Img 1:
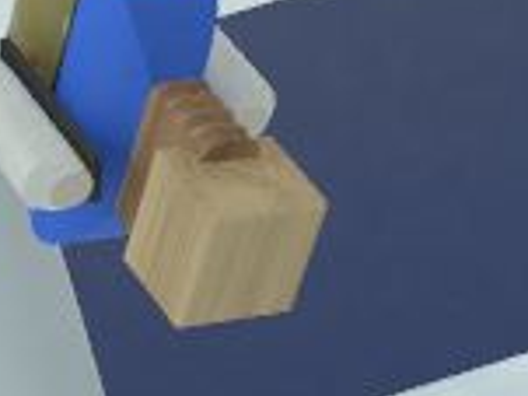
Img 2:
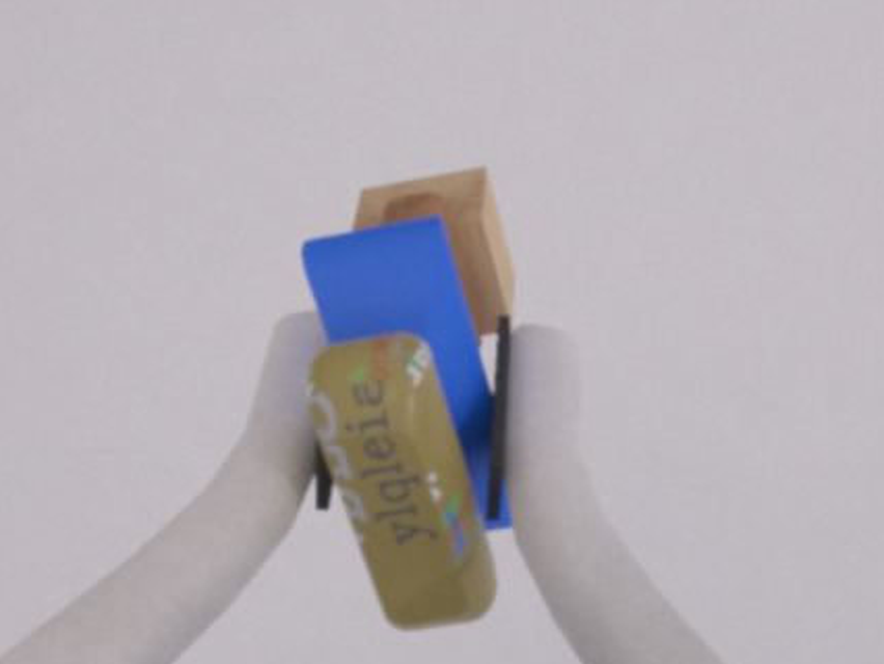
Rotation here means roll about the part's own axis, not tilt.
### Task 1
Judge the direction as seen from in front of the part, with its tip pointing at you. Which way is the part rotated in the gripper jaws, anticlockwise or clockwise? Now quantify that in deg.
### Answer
clockwise, 16.4 deg
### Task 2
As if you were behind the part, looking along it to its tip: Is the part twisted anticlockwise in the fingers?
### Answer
yes
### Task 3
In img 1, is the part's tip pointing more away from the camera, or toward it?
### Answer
toward
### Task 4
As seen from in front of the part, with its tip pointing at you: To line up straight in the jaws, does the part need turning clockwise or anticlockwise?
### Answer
anticlockwise
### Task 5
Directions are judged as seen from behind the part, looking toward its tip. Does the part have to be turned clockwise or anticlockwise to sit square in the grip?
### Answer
clockwise
